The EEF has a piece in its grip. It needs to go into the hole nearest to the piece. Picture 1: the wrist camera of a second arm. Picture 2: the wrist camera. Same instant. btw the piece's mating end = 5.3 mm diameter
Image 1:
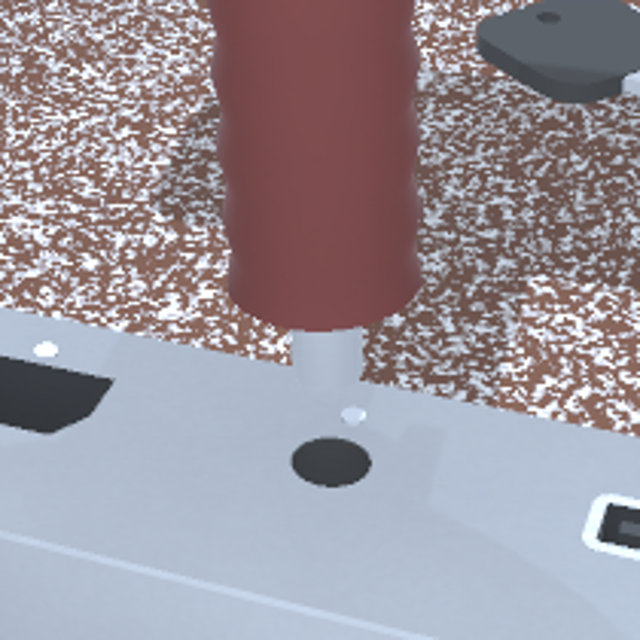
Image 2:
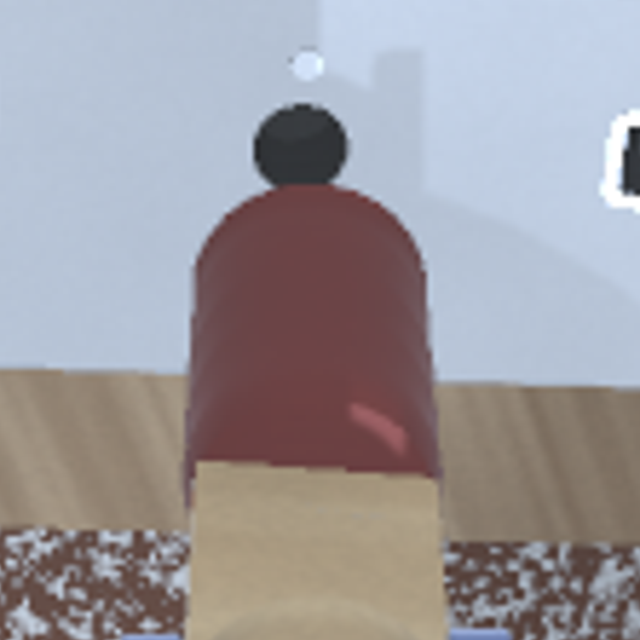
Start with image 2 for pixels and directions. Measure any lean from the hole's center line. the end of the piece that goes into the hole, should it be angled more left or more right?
left
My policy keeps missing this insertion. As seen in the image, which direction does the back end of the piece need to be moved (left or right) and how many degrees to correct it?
Right, 4 degrees
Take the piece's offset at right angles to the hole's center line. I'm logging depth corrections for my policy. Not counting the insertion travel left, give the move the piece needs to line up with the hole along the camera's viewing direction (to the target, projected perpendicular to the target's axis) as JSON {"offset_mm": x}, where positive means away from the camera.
{"offset_mm": -1}
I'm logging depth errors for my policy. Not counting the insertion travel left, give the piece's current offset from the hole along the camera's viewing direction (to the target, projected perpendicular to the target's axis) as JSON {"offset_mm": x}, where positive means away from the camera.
{"offset_mm": 1}
